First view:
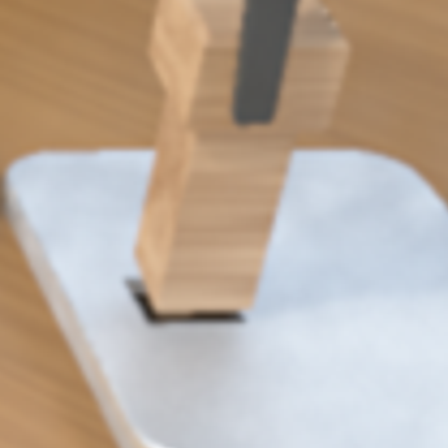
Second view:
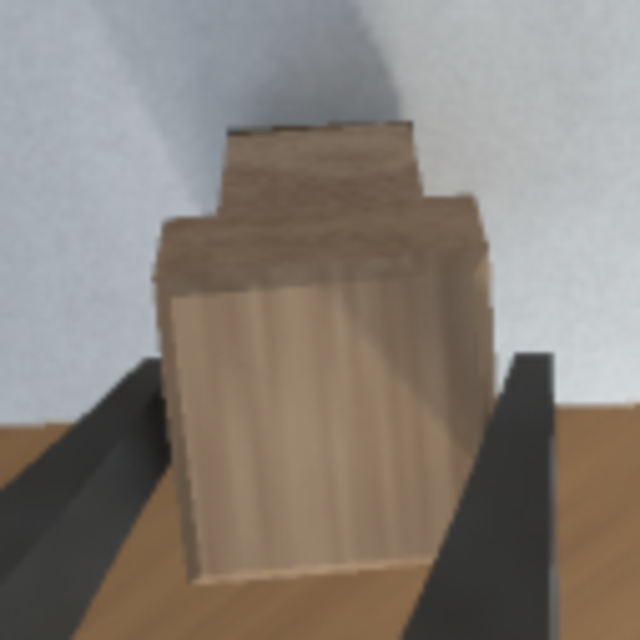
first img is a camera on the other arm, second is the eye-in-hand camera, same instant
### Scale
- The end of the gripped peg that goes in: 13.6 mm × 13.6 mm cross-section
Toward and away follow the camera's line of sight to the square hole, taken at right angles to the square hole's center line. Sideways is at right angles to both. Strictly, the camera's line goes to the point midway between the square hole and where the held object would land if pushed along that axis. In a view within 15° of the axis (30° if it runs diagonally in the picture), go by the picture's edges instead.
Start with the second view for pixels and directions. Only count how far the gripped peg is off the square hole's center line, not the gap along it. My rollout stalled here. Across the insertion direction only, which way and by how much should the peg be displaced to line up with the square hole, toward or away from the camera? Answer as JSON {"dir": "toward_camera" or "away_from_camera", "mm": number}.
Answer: {"dir": "away_from_camera", "mm": 0.8}
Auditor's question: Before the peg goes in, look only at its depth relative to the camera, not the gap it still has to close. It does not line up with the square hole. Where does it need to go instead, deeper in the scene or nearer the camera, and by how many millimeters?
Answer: Deeper in the scene, 0.8 mm
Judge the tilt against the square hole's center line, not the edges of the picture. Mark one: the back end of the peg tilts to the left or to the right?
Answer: right
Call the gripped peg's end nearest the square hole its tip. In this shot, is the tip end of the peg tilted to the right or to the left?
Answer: It's tilted to the left.
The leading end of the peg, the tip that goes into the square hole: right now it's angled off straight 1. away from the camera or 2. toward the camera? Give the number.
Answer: 1
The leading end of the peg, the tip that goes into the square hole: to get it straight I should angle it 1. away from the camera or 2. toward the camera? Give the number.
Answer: 2
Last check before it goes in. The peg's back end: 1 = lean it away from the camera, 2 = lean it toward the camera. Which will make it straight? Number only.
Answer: 1
